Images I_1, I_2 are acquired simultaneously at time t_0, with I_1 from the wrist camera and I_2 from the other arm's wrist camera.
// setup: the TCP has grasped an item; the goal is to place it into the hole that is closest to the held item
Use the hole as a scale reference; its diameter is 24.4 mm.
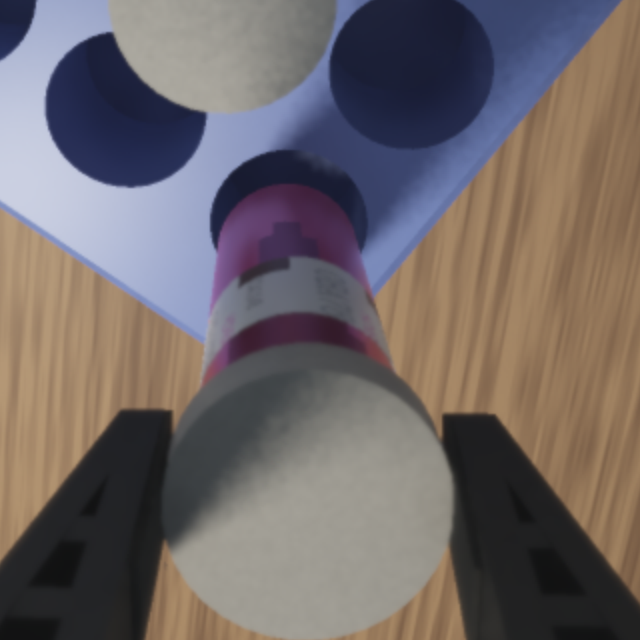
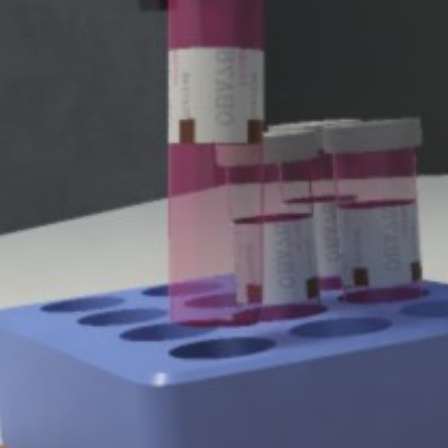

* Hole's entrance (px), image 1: [288, 225]
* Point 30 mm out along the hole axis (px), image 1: [284, 306]
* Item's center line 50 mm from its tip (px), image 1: [297, 375]
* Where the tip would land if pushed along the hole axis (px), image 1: [288, 235]
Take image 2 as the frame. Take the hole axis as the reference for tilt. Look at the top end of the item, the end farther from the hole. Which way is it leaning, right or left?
Right
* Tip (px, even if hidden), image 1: [287, 249]
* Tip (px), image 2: [216, 323]
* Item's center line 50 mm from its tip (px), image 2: [216, 95]
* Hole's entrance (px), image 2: [222, 348]
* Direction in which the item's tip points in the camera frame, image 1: [-0.02, -0.20, 0.98]
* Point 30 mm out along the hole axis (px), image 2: [210, 214]
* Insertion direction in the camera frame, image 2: [0.09, 0.98, 0.16]
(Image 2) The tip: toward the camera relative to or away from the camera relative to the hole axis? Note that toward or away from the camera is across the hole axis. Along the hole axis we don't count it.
Toward
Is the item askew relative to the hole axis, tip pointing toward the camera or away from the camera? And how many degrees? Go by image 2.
Toward, 4.2°
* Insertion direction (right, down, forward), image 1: [0.02, -0.30, 0.95]
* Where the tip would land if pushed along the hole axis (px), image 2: [218, 349]
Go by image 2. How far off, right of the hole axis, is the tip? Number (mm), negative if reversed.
-1
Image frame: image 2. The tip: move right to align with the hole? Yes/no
Yes
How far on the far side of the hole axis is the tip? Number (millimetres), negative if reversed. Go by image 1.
2
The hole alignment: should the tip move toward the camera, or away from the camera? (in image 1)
Toward
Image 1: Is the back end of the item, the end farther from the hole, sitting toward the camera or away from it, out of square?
Toward the camera
